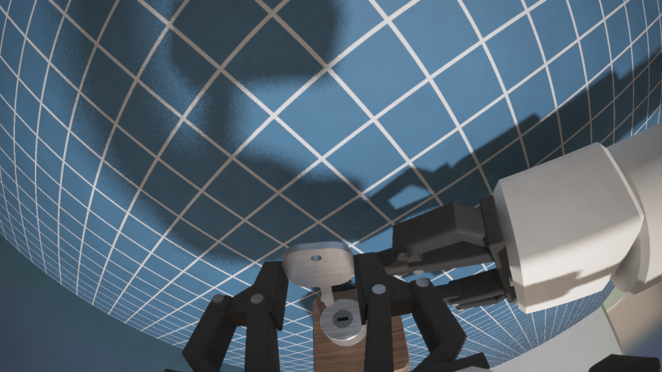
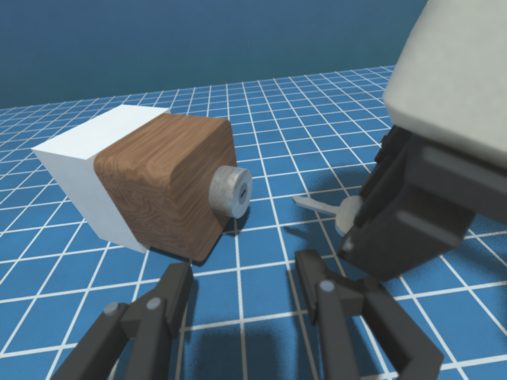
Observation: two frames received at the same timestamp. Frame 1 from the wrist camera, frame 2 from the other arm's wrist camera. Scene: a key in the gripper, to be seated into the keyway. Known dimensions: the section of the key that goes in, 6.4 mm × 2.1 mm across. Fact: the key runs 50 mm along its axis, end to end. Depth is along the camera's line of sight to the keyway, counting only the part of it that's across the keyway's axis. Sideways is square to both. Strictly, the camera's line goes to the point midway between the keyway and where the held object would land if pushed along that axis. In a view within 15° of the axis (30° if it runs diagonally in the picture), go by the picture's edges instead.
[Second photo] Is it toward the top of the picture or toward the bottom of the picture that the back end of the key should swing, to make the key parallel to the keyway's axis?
Up

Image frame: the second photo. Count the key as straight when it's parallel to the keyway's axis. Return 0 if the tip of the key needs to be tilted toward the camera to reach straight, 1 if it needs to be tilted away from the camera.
0

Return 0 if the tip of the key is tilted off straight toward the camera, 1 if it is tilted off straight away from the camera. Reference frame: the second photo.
1
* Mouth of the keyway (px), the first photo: (342, 318)
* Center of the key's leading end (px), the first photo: (328, 304)
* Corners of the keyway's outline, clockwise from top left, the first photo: (336, 317), (348, 316), (348, 320), (337, 321)
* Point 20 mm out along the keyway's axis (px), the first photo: (335, 306)
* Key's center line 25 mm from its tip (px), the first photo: (322, 281)
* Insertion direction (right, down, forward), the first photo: [0.24, 0.75, 0.62]
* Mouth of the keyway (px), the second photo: (243, 193)
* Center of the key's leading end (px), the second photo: (293, 197)
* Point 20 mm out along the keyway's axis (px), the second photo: (278, 200)
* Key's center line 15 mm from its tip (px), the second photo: (321, 206)
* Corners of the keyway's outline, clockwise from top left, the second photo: (245, 188), (245, 191), (240, 199), (240, 196)
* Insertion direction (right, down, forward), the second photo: [-0.93, -0.18, 0.33]
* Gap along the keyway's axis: 27.4 mm
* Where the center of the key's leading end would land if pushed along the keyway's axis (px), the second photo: (244, 188)
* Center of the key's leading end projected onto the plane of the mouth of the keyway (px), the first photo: (339, 322)

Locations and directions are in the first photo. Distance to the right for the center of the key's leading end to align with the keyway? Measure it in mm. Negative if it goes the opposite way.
+2.8
